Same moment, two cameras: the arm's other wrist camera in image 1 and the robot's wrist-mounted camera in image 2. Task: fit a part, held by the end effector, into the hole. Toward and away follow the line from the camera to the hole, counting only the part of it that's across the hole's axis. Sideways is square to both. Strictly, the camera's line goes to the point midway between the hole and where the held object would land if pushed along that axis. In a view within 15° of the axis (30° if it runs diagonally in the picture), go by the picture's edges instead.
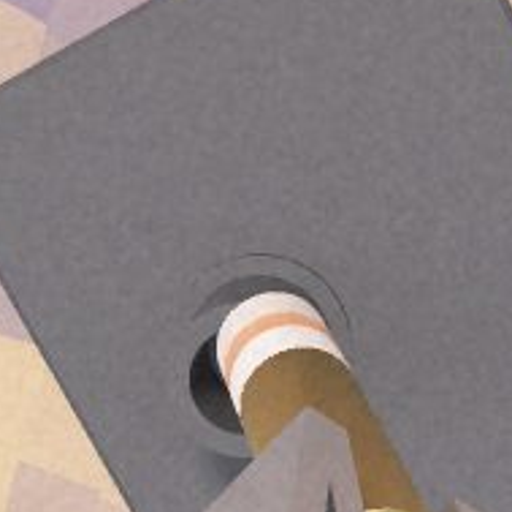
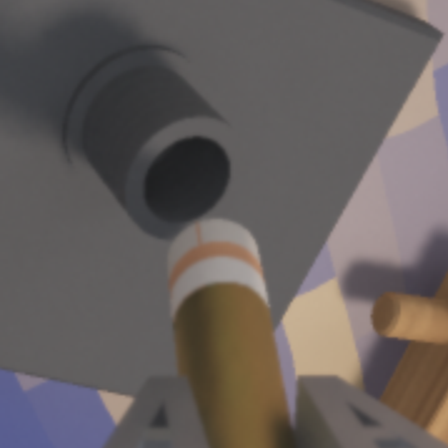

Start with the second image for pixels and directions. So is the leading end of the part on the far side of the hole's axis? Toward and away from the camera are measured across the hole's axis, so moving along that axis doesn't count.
Yes

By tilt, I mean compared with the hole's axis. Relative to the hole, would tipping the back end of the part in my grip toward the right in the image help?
Yes
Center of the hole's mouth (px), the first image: (244, 380)
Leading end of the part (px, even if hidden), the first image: (271, 344)
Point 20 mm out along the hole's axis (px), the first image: (219, 433)
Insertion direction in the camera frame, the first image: [0.09, -0.25, 0.96]
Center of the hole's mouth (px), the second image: (187, 180)
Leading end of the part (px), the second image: (212, 257)
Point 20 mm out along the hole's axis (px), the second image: (257, 261)
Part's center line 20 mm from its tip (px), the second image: (226, 355)
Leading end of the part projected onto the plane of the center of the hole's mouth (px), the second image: (187, 228)
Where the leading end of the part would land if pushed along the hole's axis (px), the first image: (278, 328)
